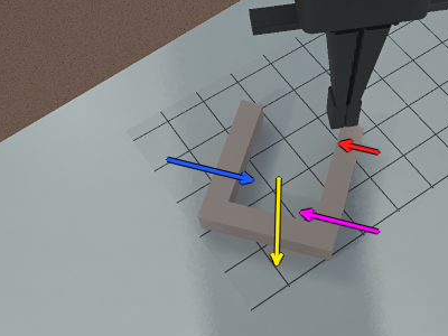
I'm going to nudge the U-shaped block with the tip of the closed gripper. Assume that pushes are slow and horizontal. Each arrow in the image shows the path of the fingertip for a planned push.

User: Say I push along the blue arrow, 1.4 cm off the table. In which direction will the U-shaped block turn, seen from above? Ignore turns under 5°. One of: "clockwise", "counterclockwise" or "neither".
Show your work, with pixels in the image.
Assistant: The push goes from [168, 159] to [251, 180].
In the image, it goes mostly right.
The center of mass is at [280, 188].
The push's line passes through the center of mass.
Pushing right, through the center of mass, slides it with almost no turn.
Answer: neither
